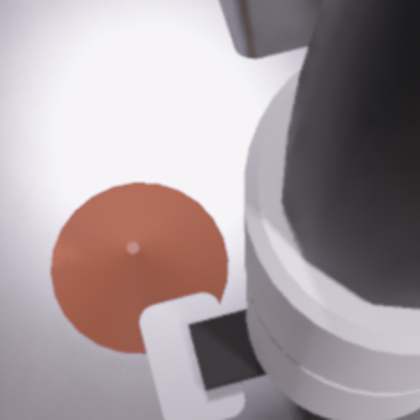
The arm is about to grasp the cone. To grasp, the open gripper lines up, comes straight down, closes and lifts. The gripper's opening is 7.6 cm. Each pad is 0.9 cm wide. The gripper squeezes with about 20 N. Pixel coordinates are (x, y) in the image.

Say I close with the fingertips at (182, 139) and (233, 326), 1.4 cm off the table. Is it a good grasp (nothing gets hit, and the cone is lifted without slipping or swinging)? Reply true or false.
false
